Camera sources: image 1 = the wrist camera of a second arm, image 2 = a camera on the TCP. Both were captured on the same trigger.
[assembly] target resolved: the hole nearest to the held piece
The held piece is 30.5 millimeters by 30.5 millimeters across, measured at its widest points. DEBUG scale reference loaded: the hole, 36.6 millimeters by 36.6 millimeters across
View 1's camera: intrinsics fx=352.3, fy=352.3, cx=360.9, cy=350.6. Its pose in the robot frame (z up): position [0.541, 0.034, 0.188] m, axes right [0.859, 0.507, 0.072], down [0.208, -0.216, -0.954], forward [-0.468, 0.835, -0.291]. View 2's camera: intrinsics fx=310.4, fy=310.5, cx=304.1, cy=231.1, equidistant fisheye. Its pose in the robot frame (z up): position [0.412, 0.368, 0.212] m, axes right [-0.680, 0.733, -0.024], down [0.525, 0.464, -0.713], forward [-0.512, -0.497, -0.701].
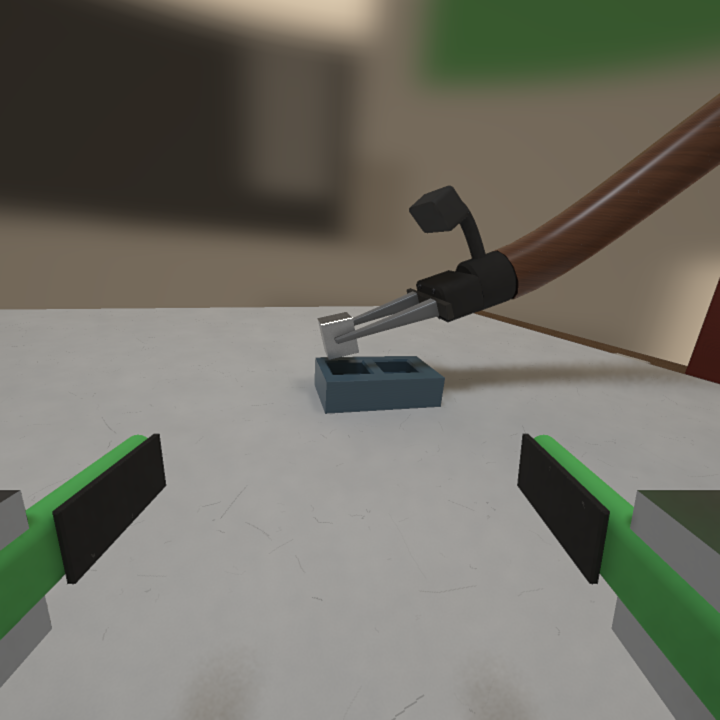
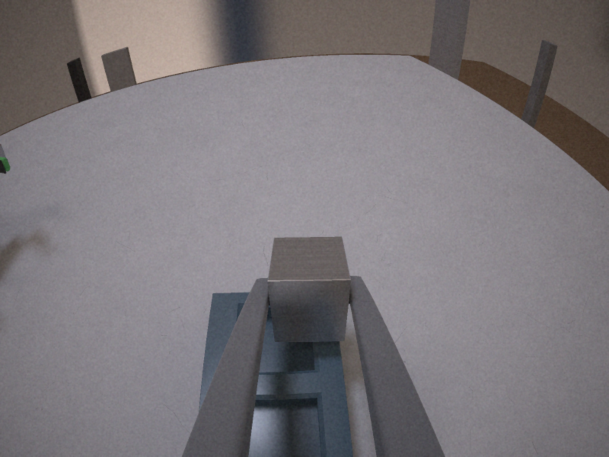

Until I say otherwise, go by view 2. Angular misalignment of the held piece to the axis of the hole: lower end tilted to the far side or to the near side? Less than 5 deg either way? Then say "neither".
near side
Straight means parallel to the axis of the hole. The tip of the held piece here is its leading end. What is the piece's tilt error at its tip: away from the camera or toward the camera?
The tip is off by 14° toward the camera.
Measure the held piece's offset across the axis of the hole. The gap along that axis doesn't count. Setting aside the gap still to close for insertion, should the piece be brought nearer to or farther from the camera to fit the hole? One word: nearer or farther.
nearer
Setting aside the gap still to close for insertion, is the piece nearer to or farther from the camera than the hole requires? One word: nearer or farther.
farther
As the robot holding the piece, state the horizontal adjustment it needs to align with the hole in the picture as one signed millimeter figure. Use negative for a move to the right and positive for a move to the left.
+17.2 mm
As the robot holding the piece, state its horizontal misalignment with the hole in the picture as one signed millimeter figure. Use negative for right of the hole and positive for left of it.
-17.2 mm
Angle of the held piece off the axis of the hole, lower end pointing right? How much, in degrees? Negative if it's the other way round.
-2
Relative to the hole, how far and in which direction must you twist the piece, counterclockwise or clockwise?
Twist it 3° counterclockwise.
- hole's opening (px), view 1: (348,366)
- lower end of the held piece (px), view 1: (341,351)
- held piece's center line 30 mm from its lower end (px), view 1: (335,323)
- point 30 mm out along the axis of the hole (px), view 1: (350,337)
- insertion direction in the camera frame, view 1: [-0.07, 0.95, 0.29]
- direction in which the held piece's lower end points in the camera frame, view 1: [0.17, 0.93, 0.33]
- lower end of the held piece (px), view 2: (309,317)
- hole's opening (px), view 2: (275,336)
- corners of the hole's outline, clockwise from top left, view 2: (241,306), (310,303), (315,368), (236,371)
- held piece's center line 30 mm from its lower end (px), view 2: (308,266)
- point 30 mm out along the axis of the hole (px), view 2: (268,304)
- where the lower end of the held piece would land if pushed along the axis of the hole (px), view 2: (309,327)
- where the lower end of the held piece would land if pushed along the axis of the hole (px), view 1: (340,361)
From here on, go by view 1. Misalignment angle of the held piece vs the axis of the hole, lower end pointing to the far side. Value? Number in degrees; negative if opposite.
2
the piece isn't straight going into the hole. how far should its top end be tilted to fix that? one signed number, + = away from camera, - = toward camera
+2°
